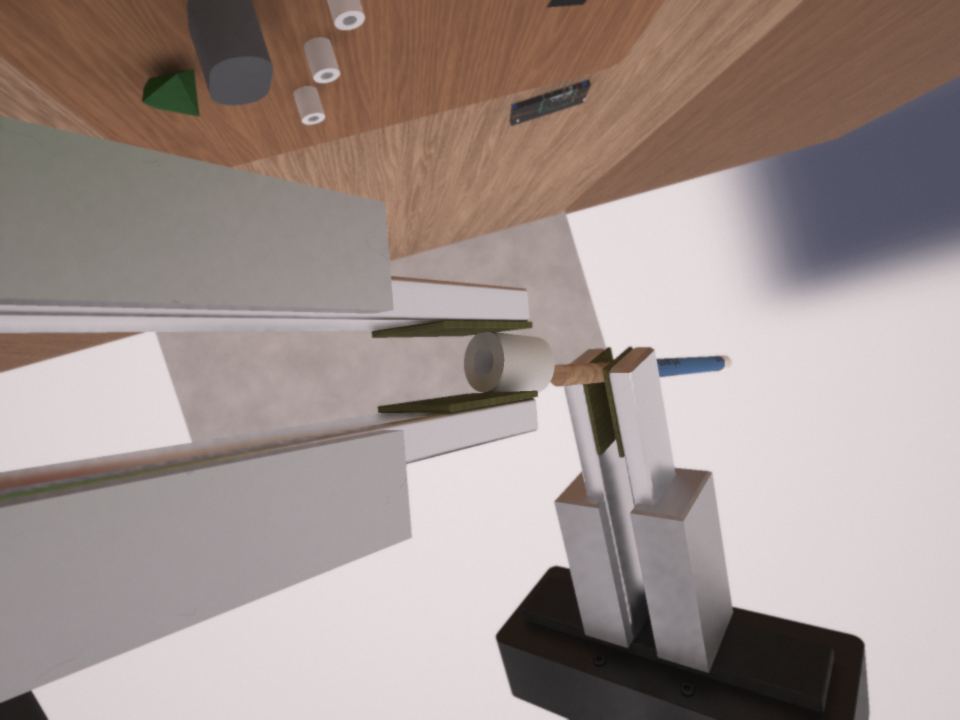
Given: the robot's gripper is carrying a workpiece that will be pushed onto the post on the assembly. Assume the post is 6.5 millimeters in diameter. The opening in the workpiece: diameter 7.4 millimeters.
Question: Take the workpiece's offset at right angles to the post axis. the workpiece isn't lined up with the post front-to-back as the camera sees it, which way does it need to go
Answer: back, away from the camera
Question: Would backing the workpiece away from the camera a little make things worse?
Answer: No
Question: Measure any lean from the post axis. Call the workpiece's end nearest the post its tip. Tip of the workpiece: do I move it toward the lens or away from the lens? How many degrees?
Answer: Away from the lens, 10°
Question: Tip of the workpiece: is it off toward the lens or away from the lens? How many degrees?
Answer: Toward the lens, 10°
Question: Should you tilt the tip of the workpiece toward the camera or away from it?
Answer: away
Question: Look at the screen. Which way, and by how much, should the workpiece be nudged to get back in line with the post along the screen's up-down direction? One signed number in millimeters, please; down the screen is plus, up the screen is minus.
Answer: +3 mm
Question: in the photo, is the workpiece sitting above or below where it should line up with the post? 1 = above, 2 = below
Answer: 1
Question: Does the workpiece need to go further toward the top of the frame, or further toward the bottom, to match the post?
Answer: Further toward the bottom
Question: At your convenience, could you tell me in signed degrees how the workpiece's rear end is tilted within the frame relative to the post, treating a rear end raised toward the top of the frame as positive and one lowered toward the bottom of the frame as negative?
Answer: +5°
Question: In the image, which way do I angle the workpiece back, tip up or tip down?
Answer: Tip up
